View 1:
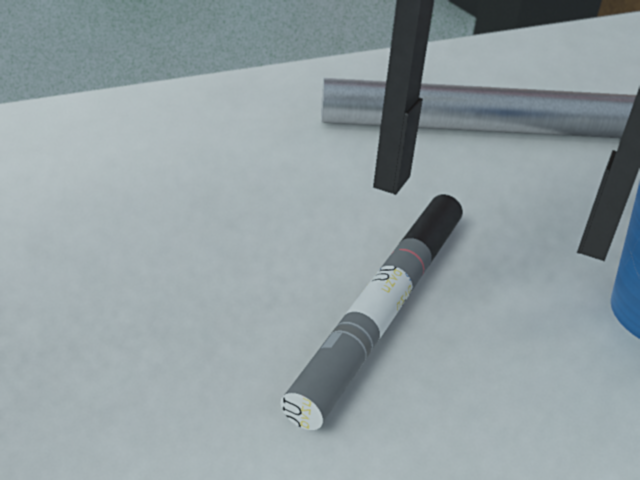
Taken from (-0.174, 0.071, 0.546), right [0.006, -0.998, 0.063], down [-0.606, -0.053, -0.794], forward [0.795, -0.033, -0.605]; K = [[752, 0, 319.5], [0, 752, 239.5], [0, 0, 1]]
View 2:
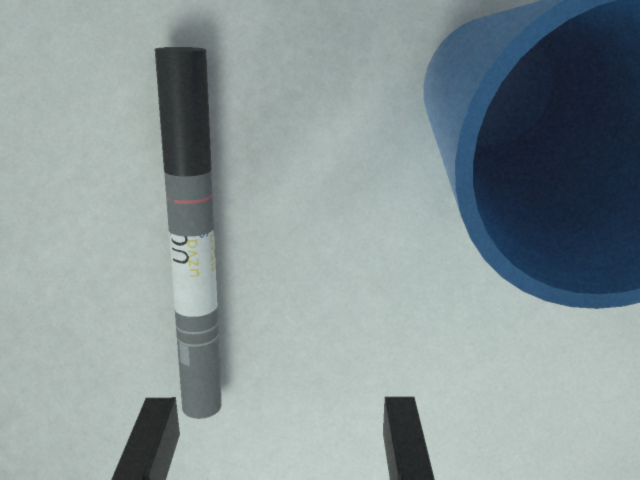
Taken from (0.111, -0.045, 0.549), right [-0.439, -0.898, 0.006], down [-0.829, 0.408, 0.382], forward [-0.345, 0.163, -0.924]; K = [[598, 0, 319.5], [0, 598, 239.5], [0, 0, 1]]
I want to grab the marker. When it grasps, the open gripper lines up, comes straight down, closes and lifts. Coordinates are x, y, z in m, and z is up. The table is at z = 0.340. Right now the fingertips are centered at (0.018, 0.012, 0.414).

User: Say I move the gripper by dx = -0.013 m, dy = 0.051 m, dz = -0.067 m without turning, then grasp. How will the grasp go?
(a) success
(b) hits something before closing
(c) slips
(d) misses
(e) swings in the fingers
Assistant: a

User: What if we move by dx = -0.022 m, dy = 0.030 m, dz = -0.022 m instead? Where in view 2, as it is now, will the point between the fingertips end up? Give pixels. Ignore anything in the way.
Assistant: (233, 452)
